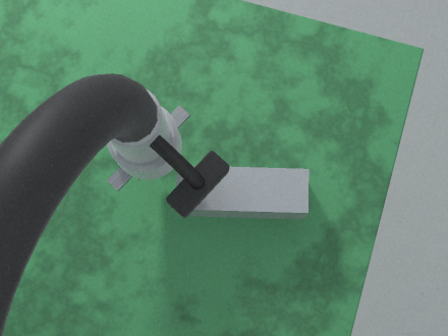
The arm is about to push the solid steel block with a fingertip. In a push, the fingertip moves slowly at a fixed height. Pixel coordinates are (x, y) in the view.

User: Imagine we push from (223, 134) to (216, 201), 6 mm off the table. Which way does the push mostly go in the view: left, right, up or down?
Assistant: down

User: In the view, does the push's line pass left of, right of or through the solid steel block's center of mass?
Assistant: Left of it

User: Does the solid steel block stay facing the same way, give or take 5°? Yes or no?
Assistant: No
